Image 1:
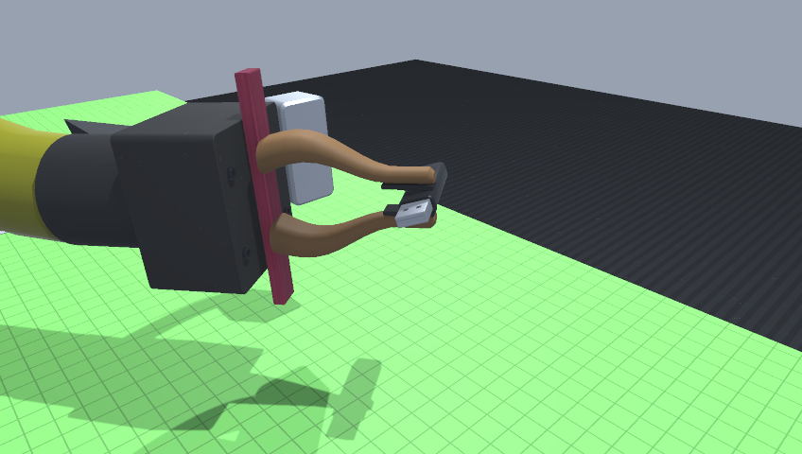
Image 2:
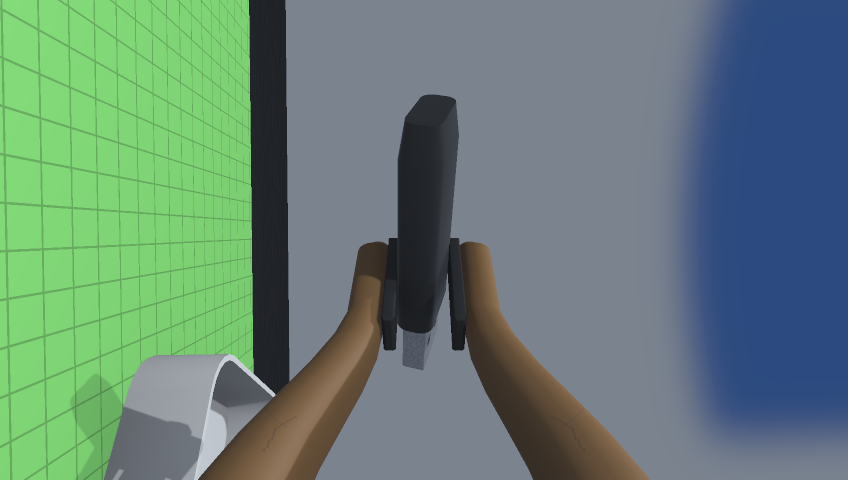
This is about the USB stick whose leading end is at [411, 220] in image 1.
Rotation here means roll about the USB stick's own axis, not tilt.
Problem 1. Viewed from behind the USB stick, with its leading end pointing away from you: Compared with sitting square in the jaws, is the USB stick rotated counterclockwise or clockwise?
clockwise
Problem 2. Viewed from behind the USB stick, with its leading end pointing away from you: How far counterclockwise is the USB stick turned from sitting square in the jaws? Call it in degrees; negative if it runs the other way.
-15
